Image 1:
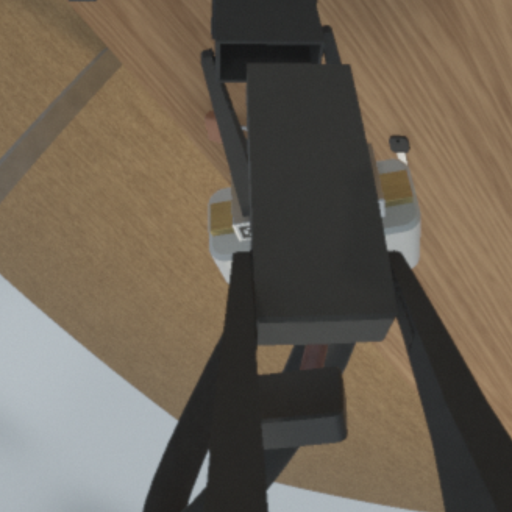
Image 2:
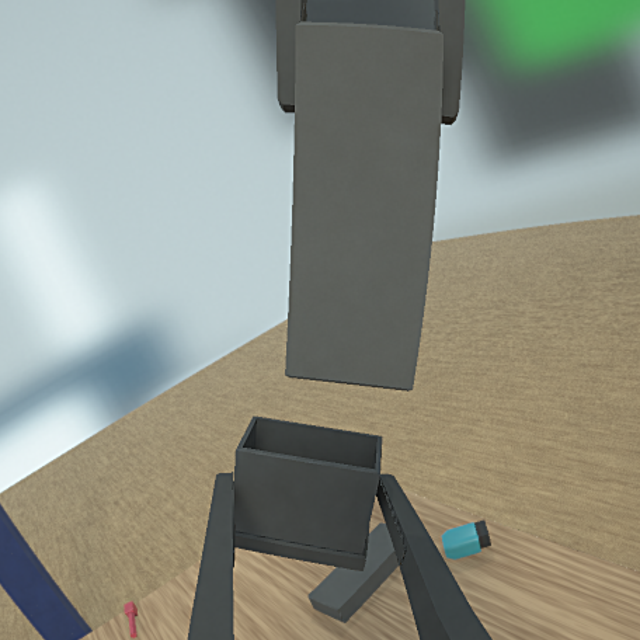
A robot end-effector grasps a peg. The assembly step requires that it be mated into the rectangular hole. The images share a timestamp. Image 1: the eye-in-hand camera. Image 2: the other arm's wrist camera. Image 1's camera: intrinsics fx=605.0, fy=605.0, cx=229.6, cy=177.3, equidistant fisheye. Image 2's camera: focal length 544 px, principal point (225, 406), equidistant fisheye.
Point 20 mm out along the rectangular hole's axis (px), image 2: (320, 380)
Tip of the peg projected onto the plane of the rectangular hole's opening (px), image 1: (291, 45)
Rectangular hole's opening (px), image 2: (312, 442)
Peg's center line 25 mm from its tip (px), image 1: (303, 129)
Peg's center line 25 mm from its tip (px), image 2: (357, 291)
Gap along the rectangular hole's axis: 19.3 mm
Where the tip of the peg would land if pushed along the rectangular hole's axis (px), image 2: (341, 432)

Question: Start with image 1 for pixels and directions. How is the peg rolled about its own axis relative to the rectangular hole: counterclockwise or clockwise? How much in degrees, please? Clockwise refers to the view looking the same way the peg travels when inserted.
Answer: Counterclockwise, 1.6 degrees
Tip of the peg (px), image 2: (349, 374)
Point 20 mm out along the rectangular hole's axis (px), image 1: (273, 98)
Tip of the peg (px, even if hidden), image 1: (297, 79)

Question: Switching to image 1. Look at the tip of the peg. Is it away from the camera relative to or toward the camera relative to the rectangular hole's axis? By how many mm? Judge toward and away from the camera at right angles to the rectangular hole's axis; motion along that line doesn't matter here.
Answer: Toward, 7.2 mm

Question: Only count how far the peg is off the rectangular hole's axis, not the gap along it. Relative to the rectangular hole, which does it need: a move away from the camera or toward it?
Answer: away
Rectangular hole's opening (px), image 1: (269, 62)

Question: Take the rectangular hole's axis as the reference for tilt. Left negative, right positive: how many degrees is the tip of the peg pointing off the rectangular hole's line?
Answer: 1.5°
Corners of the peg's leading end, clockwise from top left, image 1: (249, 63), (346, 64), (341, 93), (249, 93)

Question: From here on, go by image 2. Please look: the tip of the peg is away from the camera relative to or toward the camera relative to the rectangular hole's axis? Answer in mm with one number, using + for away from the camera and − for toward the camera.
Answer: 8.4

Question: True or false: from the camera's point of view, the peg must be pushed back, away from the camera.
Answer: False
